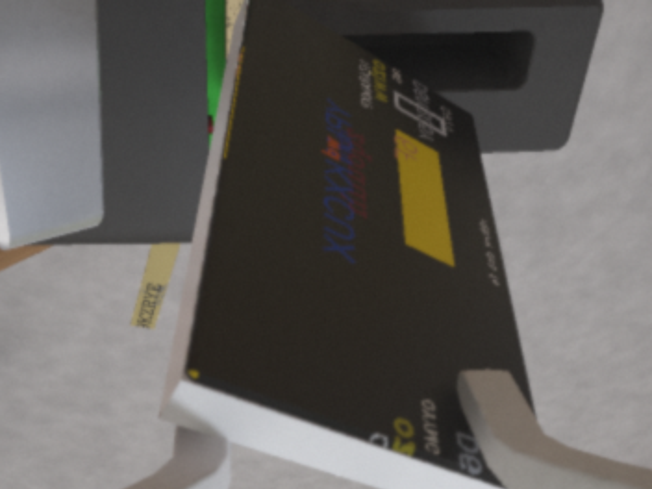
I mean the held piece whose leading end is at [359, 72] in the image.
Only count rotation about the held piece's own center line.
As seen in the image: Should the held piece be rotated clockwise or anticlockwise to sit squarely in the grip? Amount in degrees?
28 deg anticlockwise
